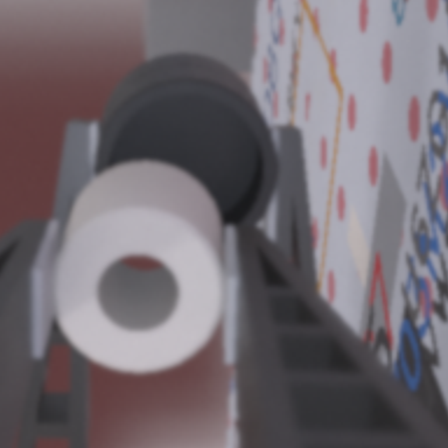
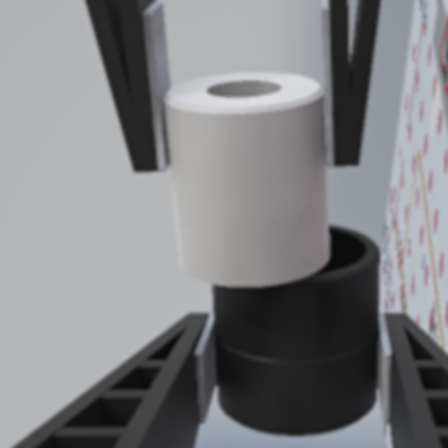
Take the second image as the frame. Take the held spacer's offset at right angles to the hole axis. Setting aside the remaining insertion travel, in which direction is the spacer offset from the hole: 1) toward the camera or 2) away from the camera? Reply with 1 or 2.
1
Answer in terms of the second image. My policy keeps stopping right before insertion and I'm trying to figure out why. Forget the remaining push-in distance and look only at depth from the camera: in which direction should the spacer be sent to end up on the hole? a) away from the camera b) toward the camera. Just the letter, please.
a
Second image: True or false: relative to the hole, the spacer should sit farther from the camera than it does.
True
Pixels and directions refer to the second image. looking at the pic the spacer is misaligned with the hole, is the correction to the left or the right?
to the right
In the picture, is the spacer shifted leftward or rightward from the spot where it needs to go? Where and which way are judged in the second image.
It's shifted leftward.
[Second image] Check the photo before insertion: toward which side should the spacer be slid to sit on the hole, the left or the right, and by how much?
The right, 6 mm
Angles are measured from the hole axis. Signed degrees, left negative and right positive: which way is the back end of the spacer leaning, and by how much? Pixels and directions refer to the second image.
-2°
